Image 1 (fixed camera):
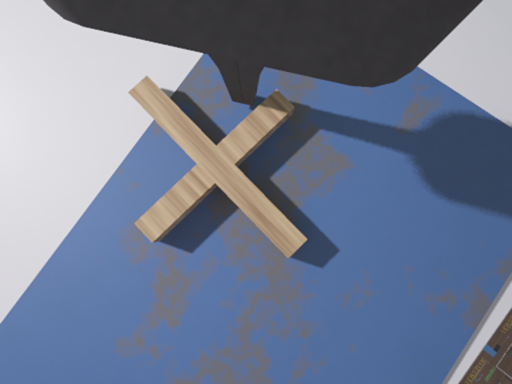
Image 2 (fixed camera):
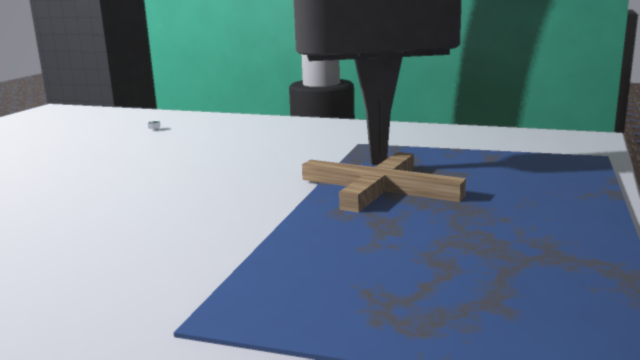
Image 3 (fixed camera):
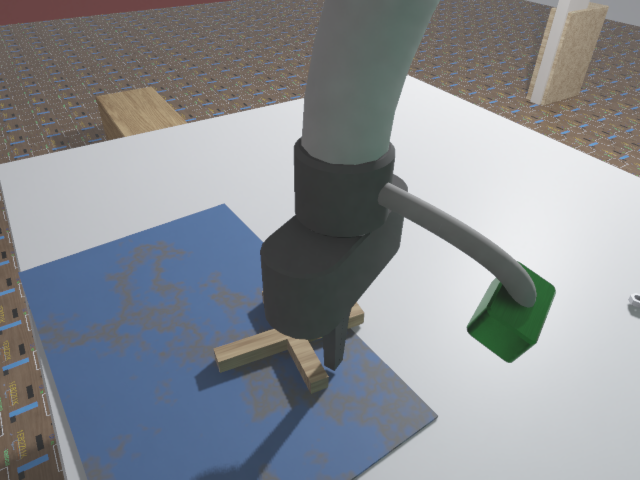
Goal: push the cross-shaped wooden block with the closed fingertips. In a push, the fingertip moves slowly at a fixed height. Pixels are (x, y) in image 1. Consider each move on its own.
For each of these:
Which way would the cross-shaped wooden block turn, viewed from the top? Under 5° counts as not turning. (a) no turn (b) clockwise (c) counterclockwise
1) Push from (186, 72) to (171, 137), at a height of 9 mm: c
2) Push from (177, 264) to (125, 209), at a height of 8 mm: b
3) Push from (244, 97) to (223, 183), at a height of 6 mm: b
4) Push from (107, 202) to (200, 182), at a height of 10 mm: c
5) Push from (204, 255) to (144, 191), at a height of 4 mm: b
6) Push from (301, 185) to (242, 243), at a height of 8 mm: b
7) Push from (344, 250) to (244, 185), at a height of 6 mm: b
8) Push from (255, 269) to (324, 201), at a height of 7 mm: c
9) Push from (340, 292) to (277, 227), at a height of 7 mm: a
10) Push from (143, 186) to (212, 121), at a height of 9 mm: b
